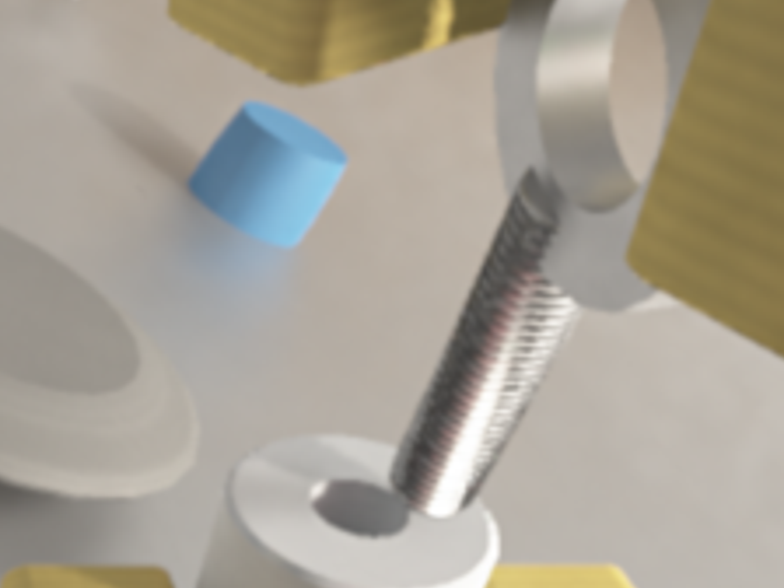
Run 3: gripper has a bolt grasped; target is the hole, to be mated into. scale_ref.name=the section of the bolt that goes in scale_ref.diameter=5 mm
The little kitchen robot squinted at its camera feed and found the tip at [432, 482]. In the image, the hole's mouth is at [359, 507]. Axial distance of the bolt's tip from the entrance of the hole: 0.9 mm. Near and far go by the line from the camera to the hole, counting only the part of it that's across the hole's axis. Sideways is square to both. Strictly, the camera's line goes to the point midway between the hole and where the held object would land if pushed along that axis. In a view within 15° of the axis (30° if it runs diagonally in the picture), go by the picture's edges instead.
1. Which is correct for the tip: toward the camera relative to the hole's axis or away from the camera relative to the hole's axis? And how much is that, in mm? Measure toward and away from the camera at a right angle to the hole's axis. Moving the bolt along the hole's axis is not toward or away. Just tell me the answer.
Away, 3.3 mm
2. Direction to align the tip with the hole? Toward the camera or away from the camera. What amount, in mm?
Toward, 3.3 mm
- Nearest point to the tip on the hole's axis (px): [364, 495]
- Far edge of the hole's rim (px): [370, 482]
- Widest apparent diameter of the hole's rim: 102 px
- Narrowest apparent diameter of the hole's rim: 55 px
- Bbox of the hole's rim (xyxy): [310, 478, 409, 538]
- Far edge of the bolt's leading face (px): [445, 450]
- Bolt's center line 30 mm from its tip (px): [636, 81]
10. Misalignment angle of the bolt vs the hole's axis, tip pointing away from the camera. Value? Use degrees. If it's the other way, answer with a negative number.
21.0
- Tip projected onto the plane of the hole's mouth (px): [427, 494]
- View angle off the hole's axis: 54.7°
